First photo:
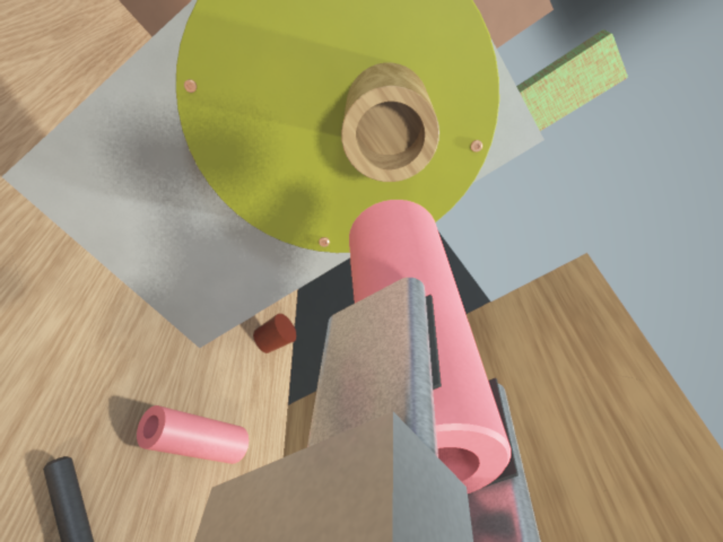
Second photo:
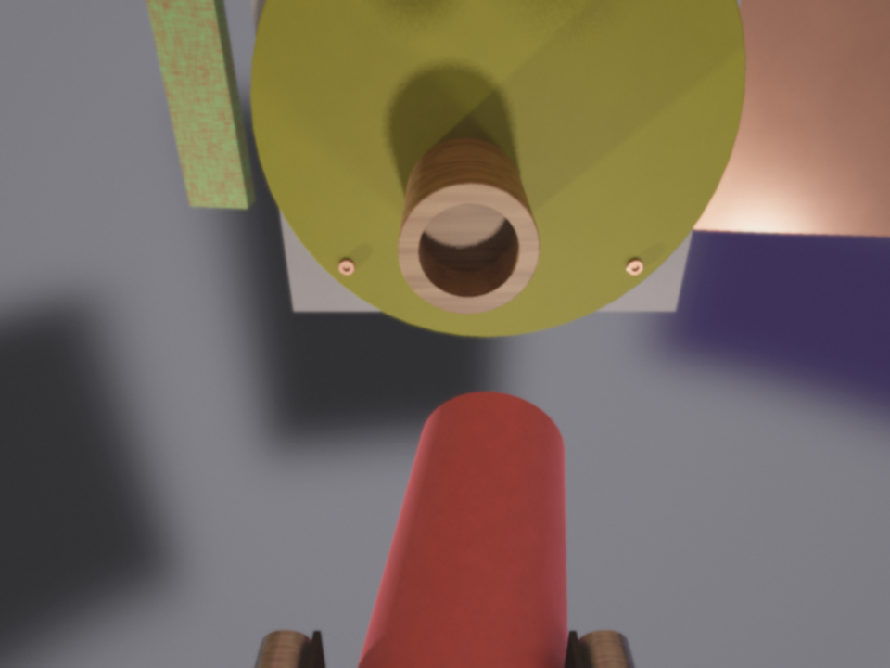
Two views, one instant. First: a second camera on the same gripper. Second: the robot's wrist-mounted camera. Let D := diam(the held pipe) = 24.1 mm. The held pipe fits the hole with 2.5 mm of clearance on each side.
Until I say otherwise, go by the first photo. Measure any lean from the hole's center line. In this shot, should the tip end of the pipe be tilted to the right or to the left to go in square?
It should be tilted to the right.
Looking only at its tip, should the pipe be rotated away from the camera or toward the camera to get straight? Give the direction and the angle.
Away from the camera, 7°
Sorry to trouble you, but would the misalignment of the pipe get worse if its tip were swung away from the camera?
No
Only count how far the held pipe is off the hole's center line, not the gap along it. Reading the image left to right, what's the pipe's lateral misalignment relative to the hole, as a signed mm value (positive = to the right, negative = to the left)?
-2 mm
